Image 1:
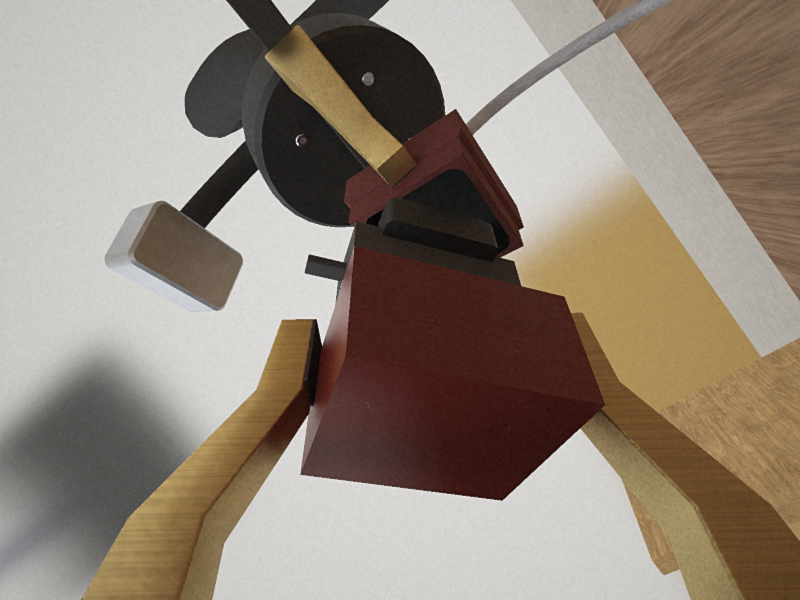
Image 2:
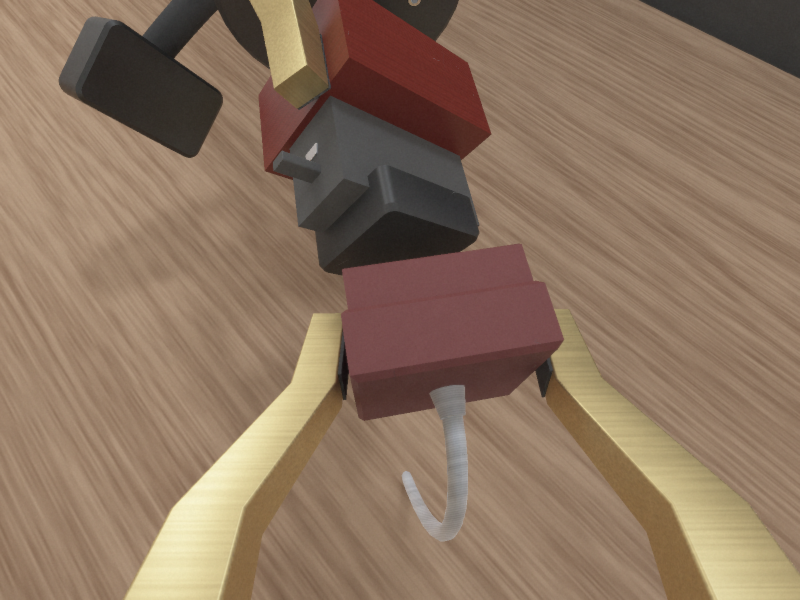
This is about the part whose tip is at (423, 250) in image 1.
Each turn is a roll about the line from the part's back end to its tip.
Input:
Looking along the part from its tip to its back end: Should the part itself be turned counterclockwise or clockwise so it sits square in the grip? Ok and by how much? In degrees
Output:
19° clockwise
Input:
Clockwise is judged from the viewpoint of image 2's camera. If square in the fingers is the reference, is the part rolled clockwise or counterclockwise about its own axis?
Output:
Counterclockwise
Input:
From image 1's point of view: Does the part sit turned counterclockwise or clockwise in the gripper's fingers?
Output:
Clockwise
